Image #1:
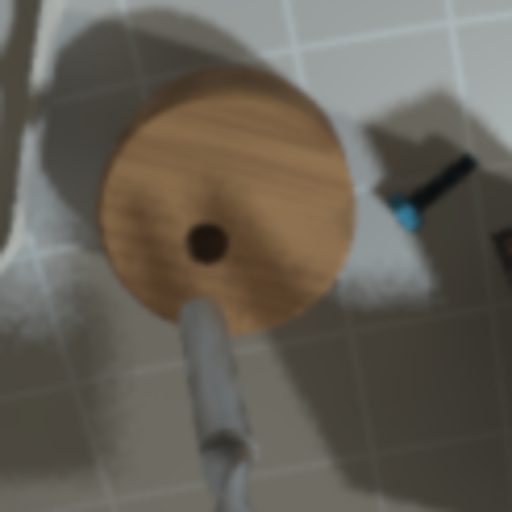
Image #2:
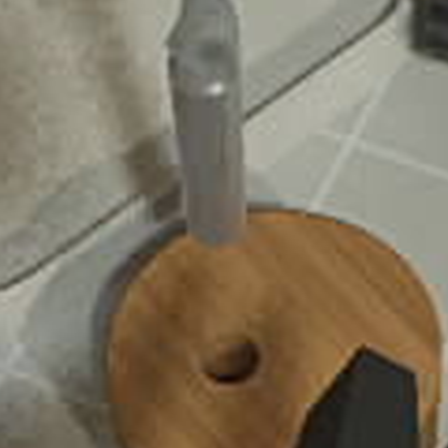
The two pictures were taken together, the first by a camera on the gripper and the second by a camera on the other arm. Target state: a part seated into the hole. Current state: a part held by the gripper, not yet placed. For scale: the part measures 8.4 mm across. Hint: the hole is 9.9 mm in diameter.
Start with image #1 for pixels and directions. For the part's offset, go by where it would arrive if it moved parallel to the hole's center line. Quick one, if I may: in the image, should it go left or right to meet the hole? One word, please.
left
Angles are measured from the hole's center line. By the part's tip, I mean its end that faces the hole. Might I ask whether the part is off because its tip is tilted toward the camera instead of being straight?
Yes
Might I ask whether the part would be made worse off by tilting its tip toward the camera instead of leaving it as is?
Yes
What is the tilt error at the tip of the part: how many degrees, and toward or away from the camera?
4° toward the camera
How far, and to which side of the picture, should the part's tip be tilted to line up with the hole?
9° to the right
